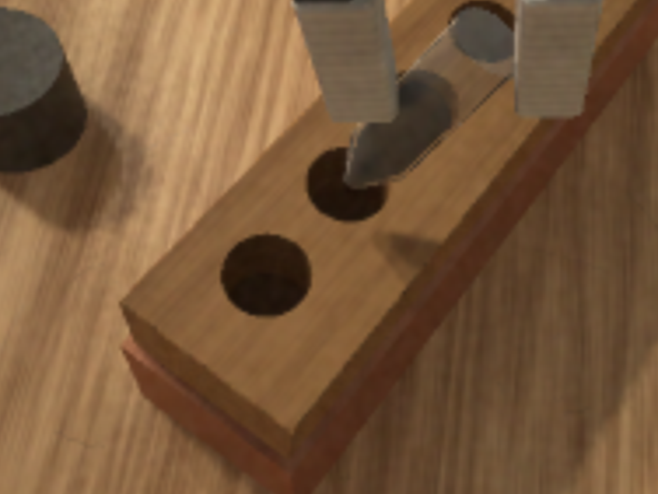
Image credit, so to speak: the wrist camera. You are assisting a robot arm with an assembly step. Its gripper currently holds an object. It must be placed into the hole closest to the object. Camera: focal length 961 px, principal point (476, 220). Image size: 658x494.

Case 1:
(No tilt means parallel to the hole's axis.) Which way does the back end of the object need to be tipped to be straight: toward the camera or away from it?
The back end needs to be tipped toward the camera.
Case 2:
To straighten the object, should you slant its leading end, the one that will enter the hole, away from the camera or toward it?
away
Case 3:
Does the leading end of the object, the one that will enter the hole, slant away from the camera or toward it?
toward
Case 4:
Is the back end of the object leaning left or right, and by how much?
Right, 22°
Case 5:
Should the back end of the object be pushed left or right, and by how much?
Left, 22°
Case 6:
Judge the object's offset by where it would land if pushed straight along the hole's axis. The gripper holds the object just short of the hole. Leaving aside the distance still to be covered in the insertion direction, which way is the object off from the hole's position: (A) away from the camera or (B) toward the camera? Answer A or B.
B
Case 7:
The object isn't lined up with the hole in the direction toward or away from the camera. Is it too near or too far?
Too near
